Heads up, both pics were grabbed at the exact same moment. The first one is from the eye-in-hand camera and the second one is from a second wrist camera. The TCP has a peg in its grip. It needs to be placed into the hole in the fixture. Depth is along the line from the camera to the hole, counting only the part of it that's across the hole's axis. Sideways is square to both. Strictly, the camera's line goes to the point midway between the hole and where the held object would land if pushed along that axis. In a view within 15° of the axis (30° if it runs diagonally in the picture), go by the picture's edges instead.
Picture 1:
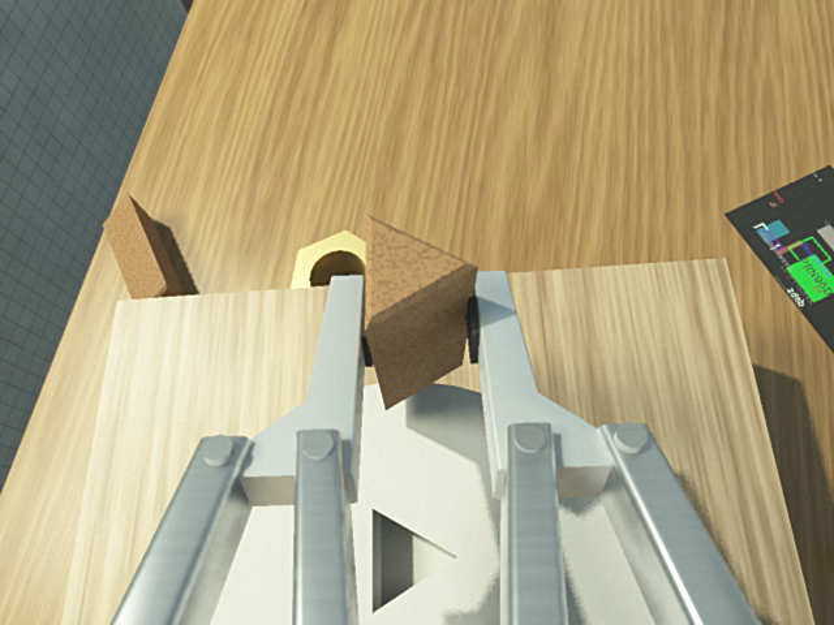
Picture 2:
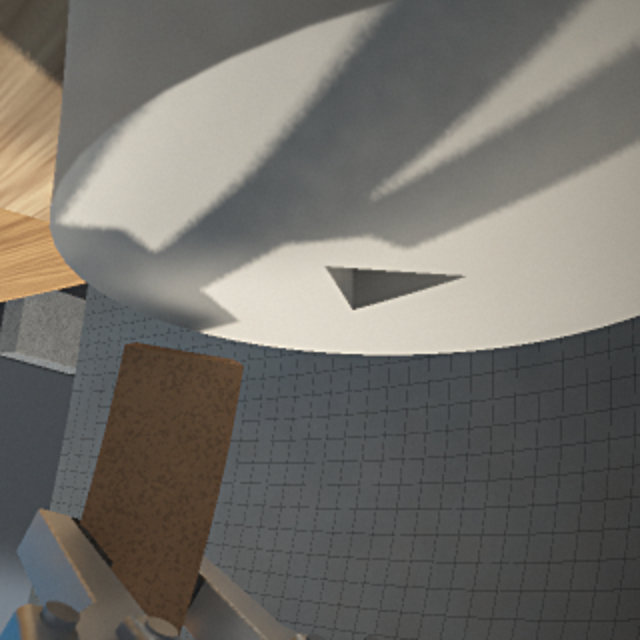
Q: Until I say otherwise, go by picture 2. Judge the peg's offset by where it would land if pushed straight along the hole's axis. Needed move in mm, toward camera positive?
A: 29.6 mm
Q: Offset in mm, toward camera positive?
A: -29.6 mm
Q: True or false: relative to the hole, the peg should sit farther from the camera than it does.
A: False
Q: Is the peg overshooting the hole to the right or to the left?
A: left
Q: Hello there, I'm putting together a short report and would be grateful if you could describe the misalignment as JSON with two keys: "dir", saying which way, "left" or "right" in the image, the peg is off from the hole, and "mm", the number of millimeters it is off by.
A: {"dir": "left", "mm": 33.8}
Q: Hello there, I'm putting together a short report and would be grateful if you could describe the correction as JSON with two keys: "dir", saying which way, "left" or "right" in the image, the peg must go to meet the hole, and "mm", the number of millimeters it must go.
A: {"dir": "right", "mm": 33.8}
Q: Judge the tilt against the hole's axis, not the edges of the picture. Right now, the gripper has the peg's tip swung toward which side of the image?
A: Right
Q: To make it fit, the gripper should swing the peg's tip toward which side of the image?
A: Left
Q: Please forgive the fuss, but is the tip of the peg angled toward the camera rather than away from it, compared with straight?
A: No
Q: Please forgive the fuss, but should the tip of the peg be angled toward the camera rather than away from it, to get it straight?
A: Yes
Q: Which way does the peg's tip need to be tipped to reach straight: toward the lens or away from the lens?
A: Toward the lens, by 4°.
